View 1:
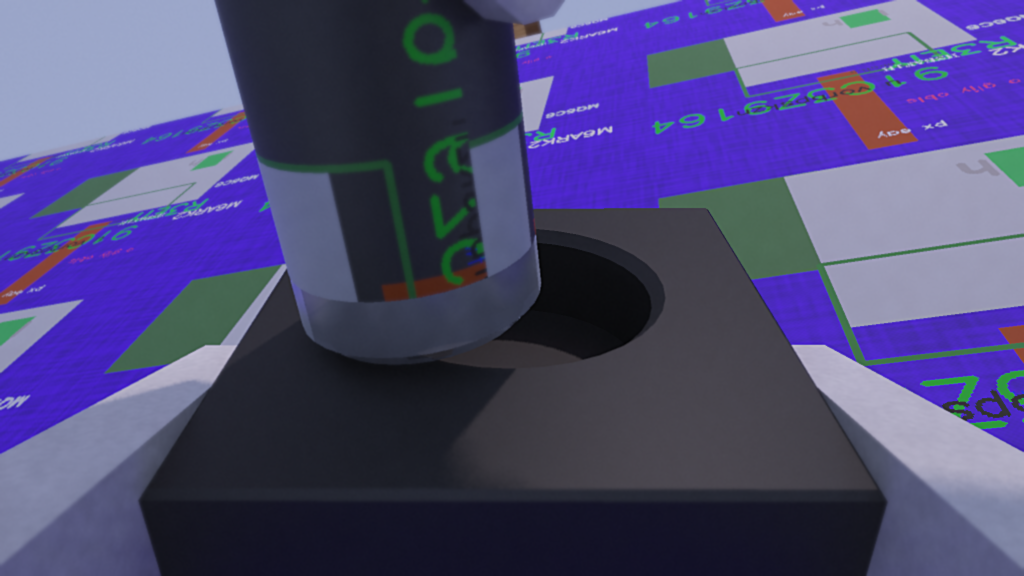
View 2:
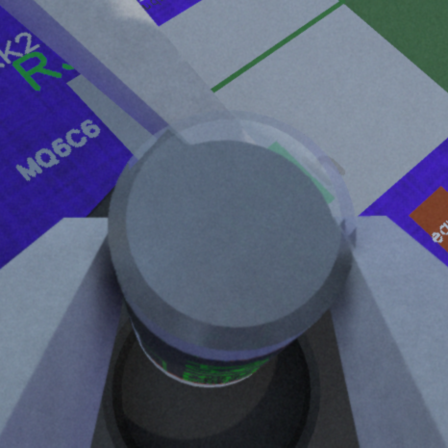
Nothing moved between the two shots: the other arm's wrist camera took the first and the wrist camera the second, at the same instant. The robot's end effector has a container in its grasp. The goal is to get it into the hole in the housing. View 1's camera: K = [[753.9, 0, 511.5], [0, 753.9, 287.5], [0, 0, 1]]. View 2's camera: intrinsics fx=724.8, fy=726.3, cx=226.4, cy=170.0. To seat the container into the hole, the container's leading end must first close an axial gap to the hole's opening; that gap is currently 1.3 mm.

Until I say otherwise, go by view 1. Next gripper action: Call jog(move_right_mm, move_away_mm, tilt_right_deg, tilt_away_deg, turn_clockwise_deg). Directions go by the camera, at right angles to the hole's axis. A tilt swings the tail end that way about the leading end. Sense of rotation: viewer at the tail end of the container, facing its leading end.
jog(10.1, 7.9, 6, -1, 0)
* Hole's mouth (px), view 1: x=512, y=285
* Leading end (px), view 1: x=425, y=310
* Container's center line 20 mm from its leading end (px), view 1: x=392, y=132
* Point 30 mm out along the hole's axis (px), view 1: x=510, y=25
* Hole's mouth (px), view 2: x=211, y=387
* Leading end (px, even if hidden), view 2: x=209, y=308
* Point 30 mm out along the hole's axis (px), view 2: x=204, y=389
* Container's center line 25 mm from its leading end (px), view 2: x=218, y=277
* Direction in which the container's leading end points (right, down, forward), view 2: [-0.07, 0.35, 0.93]
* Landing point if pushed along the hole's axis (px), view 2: x=209, y=309
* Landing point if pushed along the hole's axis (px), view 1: x=426, y=321
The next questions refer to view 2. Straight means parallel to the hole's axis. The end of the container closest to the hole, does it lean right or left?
It leans left.
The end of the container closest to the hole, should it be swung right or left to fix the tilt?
It should be swung right.
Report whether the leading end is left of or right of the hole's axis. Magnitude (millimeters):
0 mm
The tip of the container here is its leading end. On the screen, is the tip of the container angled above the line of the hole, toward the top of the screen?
No
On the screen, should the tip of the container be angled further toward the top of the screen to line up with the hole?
Yes
